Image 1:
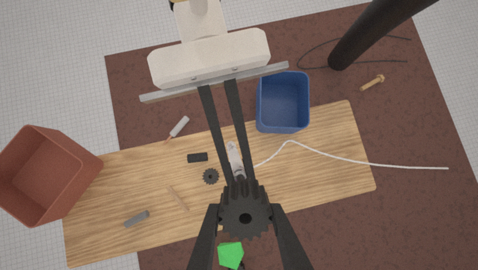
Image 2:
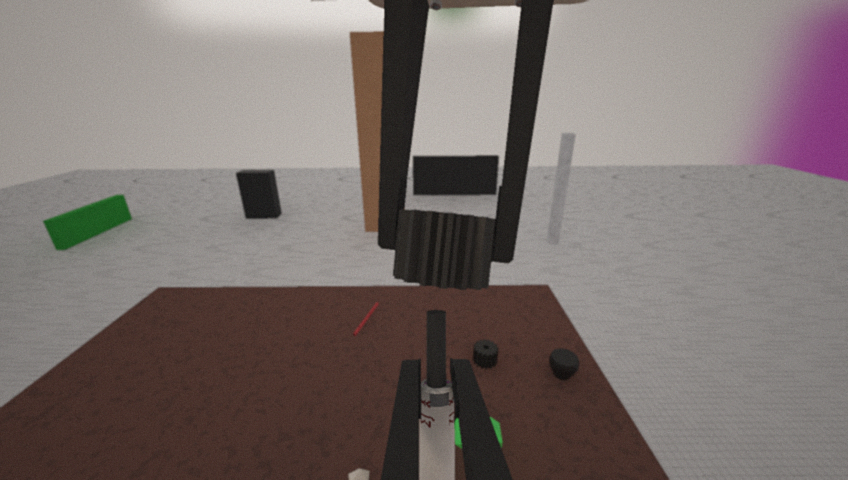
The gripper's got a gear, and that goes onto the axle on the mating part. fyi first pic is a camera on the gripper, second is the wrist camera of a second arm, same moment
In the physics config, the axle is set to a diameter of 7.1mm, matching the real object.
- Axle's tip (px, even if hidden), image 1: [244, 192]
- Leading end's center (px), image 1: [244, 197]
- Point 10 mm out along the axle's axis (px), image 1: [246, 198]
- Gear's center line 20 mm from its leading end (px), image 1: [245, 215]
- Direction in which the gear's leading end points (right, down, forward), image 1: [-0.01, -0.25, 0.97]
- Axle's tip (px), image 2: [436, 311]
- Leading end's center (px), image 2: [440, 280]
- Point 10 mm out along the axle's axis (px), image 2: [435, 284]
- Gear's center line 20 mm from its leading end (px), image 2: [446, 224]
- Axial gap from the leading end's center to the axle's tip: 11.7 mm
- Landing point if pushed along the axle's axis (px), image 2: [440, 313]
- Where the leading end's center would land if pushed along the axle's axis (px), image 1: [241, 189]
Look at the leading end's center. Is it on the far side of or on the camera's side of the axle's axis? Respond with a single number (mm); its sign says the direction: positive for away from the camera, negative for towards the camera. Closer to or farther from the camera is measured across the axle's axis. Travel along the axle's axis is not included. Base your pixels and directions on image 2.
-2.4
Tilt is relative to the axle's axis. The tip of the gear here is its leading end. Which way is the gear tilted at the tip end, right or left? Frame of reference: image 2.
Left
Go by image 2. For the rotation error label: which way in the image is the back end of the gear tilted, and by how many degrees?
Right, 6°
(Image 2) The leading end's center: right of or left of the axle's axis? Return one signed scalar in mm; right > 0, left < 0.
+1.7
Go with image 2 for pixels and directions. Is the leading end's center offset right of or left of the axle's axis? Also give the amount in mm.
Right, 1.7 mm
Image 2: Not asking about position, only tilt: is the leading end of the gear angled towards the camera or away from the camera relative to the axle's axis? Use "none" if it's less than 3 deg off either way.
none
